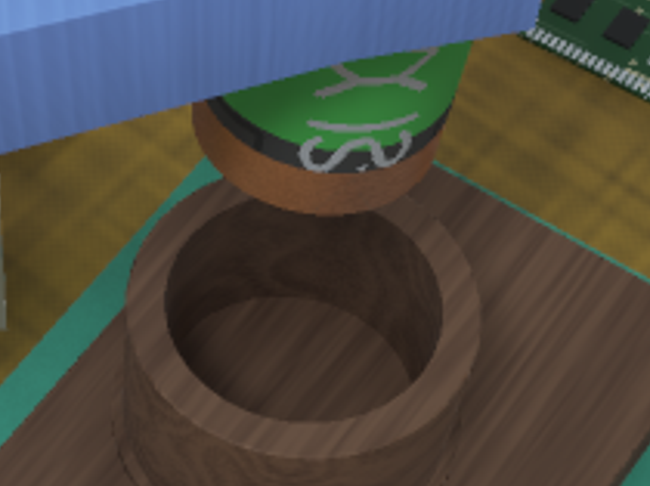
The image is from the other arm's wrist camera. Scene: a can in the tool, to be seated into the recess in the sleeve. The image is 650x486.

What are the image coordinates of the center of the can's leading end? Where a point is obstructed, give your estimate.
x=312, y=128
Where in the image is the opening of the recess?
x=303, y=304
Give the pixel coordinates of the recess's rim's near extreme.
x=284, y=421
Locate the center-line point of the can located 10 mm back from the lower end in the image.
x=325, y=77
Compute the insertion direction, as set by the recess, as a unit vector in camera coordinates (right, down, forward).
[0.00, 0.43, 0.90]
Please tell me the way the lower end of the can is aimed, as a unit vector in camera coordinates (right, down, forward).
[-0.06, 0.48, 0.88]
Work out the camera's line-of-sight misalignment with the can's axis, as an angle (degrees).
45°
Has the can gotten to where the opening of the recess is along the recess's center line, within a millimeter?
No
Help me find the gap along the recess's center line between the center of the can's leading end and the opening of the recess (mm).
34.5 mm
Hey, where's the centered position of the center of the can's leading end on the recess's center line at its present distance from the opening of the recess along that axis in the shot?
x=328, y=162
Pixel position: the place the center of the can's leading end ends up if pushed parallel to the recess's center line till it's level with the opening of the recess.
x=289, y=273
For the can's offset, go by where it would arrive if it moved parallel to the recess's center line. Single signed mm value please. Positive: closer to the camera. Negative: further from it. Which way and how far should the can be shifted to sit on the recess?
5.6
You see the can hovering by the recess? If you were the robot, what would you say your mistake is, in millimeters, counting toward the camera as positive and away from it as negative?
-5.6 mm
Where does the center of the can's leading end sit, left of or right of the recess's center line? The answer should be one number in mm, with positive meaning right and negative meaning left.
-3.0
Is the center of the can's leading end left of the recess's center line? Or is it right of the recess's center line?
Left
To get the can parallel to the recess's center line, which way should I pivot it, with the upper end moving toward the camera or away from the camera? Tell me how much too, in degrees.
Toward, 4°
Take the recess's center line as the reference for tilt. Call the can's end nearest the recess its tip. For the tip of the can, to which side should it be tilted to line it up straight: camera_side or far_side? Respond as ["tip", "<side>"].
["tip", "far_side"]
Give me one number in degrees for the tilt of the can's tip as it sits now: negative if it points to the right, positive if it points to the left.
+3°
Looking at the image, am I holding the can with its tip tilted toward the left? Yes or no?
Yes
